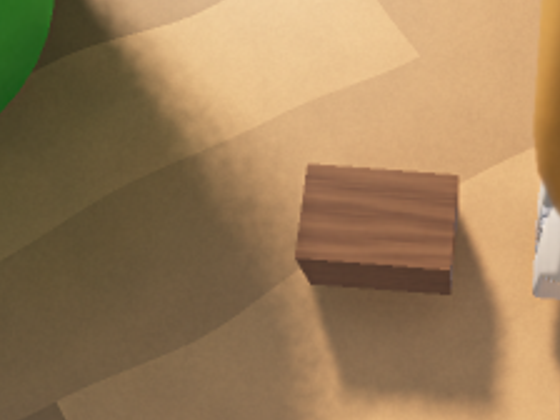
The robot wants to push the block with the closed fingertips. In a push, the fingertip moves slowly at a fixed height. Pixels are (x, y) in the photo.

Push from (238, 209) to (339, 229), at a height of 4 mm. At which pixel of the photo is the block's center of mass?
(381, 231)

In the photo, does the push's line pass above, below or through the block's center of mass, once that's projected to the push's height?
Through it

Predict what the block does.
It slides along with almost no turn.
